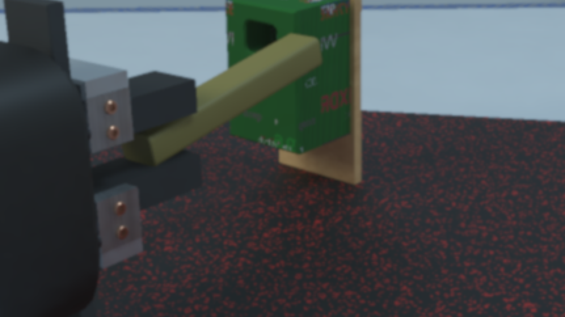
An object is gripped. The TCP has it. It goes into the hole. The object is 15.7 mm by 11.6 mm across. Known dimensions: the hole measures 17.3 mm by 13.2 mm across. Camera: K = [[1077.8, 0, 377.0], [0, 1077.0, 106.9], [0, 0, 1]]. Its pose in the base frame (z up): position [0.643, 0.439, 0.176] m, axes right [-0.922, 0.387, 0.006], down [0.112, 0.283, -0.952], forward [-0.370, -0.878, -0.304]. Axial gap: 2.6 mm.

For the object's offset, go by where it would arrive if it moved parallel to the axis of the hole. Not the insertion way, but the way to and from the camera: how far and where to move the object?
25 mm farther from the camera
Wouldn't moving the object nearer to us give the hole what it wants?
No
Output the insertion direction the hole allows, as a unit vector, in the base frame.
[-0.87, -0.50, 0.00]
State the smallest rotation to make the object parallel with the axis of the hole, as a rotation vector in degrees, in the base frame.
[5, -9, -1]
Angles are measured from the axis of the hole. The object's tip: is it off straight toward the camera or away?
Toward, by 2°.
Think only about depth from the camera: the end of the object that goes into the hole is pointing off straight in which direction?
Toward the camera
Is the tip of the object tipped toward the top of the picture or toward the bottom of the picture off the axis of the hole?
up
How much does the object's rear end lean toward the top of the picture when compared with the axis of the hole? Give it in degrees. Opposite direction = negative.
-10
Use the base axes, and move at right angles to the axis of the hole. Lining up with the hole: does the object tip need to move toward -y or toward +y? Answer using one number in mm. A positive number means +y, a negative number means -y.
-23
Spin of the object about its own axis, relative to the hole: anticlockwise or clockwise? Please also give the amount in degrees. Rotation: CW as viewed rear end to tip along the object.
1 deg anticlockwise
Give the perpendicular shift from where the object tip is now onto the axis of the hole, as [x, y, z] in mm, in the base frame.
[13.2, -23.1, -0.7]
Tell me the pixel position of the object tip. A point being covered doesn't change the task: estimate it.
[305, 48]
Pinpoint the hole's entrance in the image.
[260, 38]
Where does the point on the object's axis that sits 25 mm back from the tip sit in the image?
[263, 73]
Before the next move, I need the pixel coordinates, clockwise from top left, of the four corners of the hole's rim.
[244, 19], [275, 26], [276, 58], [245, 51]
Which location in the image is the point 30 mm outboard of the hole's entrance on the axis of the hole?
[206, 53]
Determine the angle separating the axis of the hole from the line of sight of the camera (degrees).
45
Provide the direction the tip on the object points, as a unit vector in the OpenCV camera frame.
[0.58, -0.41, 0.70]
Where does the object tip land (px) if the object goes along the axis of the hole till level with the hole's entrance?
[310, 47]
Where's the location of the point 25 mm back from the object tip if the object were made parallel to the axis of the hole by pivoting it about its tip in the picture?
[261, 62]
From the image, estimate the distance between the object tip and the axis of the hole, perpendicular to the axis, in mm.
27
